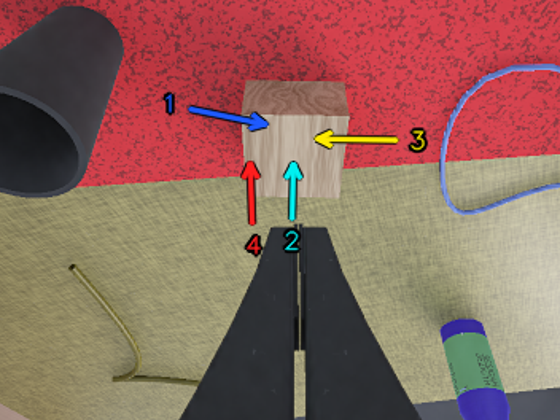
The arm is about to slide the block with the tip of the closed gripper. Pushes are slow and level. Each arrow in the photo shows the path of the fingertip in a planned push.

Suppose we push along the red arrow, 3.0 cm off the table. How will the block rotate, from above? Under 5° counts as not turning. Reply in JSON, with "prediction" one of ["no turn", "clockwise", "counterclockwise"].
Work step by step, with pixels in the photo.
The push goes from (252, 222) to (250, 164).
In the photo, it goes mostly up.
The center of mass is at (293, 140). Projected to the push's height, it's at (293, 153).
The push's line passes left of the center of mass.
Pushing up, left of the center of mass, turns it clockwise.
Answer: {"prediction": "clockwise"}
